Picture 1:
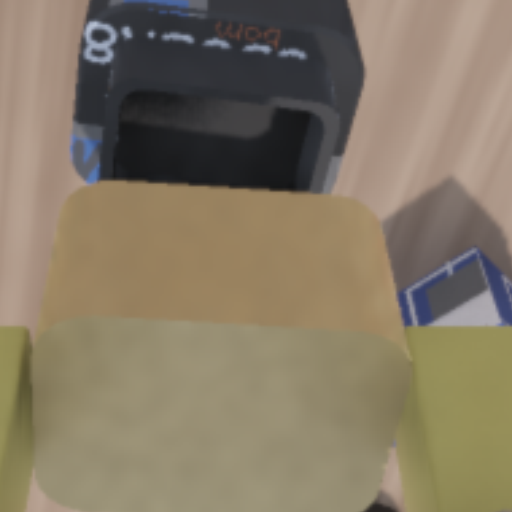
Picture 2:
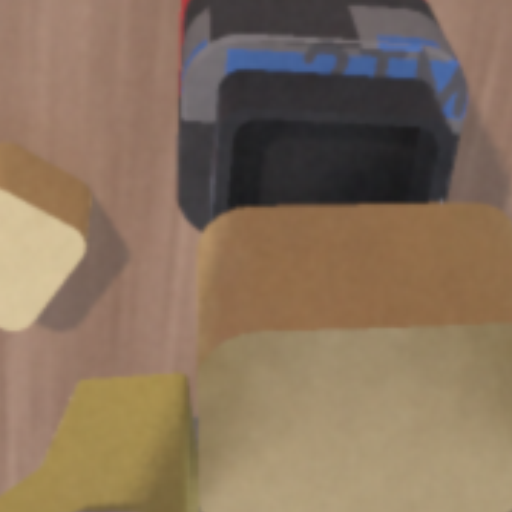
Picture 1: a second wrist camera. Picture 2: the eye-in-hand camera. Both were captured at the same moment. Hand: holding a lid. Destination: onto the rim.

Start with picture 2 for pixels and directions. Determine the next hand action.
Roll the lid 4° clockwise, as seen from its tail end. Then slide it straight on.
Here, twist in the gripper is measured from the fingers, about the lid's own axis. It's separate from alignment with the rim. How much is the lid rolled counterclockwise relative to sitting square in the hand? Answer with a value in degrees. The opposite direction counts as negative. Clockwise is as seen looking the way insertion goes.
-5
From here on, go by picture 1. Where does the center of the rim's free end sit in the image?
(214, 166)
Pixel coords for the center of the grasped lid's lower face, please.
(214, 286)
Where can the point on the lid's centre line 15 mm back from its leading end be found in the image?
(215, 418)
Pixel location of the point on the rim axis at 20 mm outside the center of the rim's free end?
(215, 297)
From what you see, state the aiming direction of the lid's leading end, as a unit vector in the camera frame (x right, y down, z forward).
[0.00, -0.58, 0.81]
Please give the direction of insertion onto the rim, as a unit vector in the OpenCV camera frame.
[-0.01, -0.58, 0.81]
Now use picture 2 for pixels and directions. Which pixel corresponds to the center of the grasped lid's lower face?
(353, 309)
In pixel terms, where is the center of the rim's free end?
(330, 192)
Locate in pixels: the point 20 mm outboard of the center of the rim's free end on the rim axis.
(355, 316)
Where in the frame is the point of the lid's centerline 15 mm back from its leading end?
(377, 429)
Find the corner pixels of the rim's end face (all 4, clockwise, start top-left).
(221, 106), (458, 119), (426, 269), (208, 261)
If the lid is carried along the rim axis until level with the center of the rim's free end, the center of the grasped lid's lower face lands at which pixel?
(330, 194)
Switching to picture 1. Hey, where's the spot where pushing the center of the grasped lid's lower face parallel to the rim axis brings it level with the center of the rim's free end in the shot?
(213, 164)
